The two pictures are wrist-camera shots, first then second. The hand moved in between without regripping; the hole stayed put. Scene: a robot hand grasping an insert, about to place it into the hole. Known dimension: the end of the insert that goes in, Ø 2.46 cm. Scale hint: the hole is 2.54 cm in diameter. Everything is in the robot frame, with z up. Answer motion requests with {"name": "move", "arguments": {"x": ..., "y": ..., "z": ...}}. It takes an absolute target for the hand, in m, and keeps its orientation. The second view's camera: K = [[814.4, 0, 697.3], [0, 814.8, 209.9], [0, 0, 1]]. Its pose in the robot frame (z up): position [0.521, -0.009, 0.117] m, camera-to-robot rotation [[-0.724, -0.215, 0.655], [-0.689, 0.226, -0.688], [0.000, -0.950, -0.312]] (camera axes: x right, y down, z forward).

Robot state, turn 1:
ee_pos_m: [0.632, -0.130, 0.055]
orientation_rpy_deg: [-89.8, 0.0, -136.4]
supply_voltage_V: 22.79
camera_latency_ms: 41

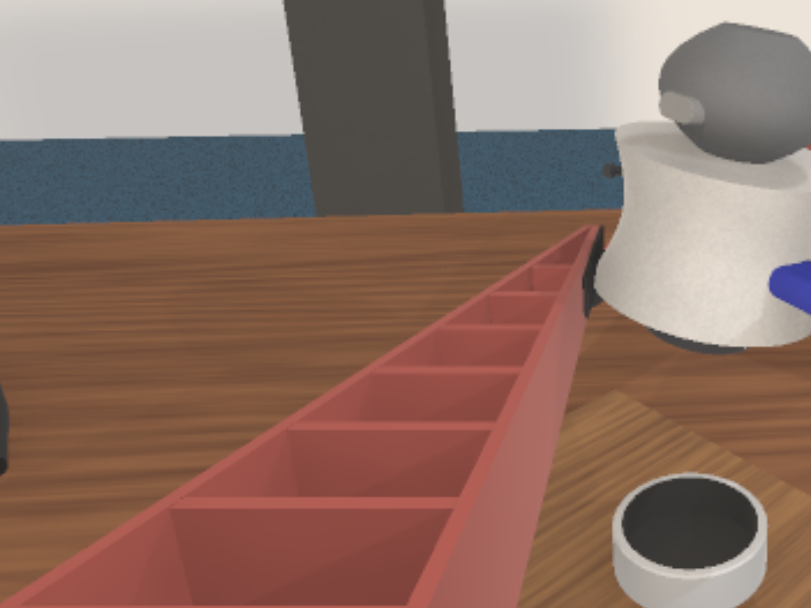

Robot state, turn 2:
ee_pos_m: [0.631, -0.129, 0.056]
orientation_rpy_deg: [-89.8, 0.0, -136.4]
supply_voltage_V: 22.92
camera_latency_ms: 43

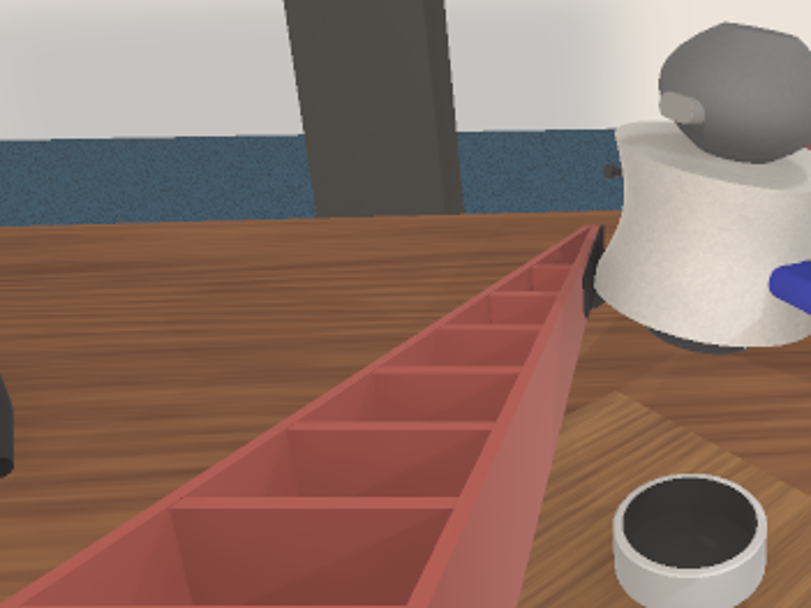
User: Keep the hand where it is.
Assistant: {"name": "move", "arguments": {"x": 0.631, "y": -0.129, "z": 0.056}}
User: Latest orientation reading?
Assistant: [-89.8, 0.0, -136.4]
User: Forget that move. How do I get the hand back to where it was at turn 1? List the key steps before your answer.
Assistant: Now at [0.631, -0.129, 0.056]
Move by [0.001, -0.001, -0.001]
x: 0.631 + 0.001 = 0.632
y: -0.129 - 0.001 = -0.130
z: 0.056 - 0.001 = 0.055
So: {"name": "move", "arguments": {"x": 0.632, "y": -0.130, "z": 0.055}}
